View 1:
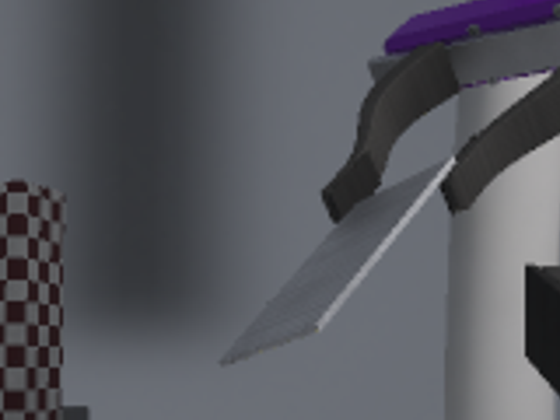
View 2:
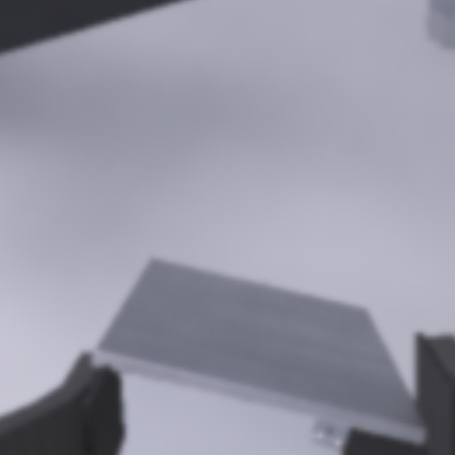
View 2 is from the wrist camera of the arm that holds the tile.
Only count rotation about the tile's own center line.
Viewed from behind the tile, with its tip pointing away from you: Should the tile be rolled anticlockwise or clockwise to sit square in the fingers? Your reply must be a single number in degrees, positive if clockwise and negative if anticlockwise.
-16

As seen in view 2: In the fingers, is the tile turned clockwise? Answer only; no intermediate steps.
yes

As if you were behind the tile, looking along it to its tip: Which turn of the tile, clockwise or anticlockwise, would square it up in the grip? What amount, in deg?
anticlockwise, 16°

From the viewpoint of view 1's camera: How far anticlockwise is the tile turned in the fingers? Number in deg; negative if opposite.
16
